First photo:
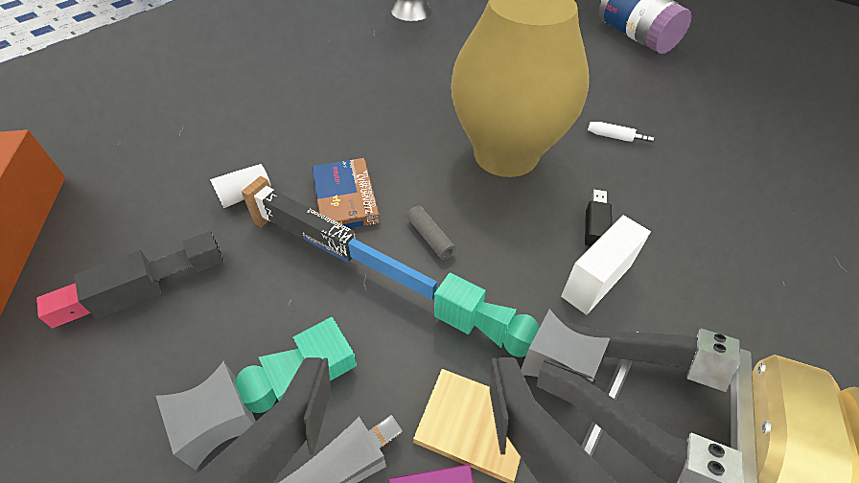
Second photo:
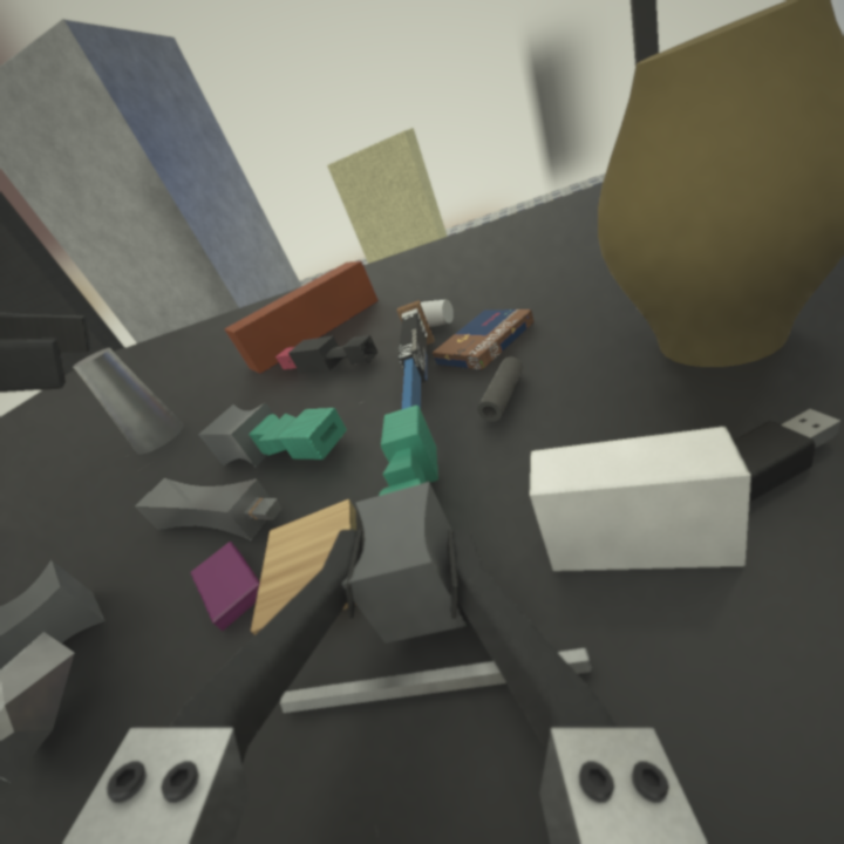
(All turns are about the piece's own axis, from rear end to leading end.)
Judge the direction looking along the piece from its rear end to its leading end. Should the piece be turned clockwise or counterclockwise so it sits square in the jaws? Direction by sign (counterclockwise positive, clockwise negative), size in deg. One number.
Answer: -20
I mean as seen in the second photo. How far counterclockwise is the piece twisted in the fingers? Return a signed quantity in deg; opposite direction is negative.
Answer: 20
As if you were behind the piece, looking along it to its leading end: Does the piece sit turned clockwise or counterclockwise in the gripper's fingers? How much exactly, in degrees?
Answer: 20° counterclockwise
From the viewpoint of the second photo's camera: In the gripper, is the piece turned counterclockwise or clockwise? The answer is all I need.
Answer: counterclockwise
